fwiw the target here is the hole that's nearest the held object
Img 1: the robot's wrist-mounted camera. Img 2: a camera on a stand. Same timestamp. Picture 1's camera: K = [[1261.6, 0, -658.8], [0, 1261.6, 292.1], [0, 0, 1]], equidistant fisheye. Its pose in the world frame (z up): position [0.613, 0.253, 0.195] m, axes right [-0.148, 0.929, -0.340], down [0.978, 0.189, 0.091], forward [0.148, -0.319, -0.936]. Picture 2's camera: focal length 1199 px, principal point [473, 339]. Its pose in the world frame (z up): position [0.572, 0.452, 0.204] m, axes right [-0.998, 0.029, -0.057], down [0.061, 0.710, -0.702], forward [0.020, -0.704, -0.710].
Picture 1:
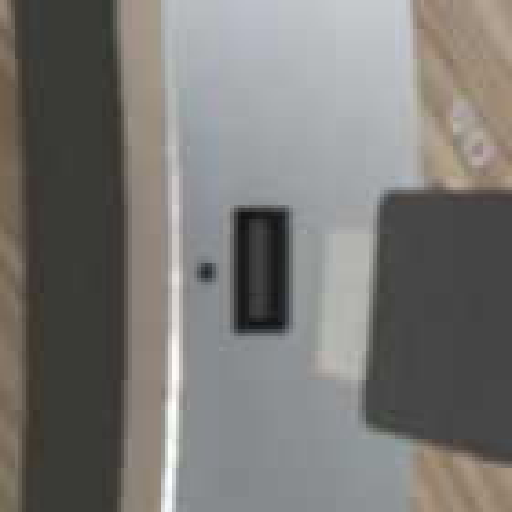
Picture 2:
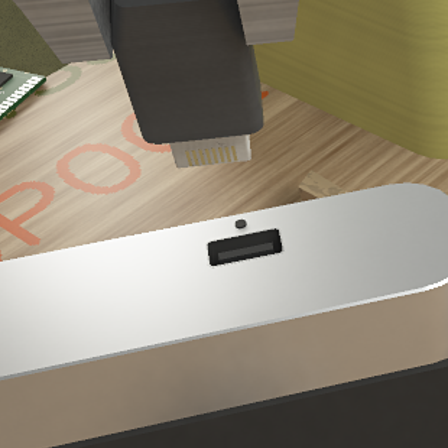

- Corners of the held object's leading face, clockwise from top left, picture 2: [175, 140], [249, 132], [251, 161], [176, 169]
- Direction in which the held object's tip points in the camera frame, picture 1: [0.08, -0.07, 0.99]
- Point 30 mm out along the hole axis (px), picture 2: [205, 92]
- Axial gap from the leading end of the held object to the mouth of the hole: 19.8 mm
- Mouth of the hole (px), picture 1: [261, 270]
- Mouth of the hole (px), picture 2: [244, 247]
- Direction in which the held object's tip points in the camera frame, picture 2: [-0.02, 0.50, 0.86]
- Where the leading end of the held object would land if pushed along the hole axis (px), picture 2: [238, 248]
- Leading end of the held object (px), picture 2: [213, 150]
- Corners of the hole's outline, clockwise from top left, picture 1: [231, 206], [290, 205], [290, 334], [231, 335]
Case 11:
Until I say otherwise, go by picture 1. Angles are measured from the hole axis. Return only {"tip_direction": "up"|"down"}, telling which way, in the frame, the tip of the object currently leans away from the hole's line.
{"tip_direction": "down"}
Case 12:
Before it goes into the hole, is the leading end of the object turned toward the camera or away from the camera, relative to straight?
toward
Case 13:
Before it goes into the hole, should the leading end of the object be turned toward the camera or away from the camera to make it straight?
away
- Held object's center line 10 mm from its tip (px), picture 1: [425, 312]
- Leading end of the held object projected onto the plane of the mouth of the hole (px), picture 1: [262, 281]
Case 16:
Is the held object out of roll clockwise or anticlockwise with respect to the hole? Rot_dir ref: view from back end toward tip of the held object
Clockwise
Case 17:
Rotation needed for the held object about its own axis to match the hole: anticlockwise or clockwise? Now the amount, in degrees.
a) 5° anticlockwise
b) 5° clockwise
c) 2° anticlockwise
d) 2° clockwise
a
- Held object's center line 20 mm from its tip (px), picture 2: [189, 58]
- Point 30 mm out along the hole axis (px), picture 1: [400, 302]
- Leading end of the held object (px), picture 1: [346, 302]
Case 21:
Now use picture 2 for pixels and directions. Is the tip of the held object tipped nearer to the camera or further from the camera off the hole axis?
Further
